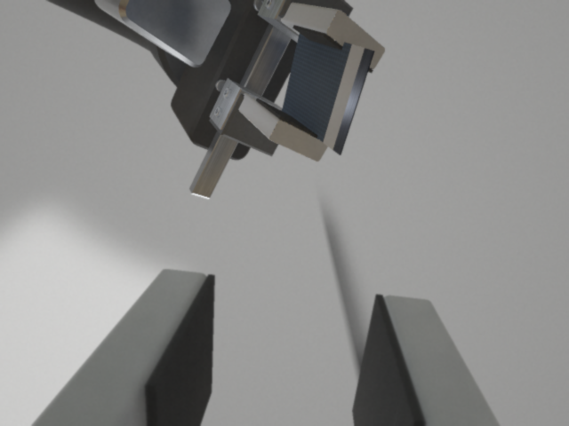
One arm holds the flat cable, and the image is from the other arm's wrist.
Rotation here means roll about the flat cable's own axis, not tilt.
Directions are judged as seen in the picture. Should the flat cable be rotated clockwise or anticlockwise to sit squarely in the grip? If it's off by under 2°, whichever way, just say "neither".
Clockwise

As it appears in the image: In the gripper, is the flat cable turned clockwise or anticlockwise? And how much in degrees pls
Anticlockwise, 18°
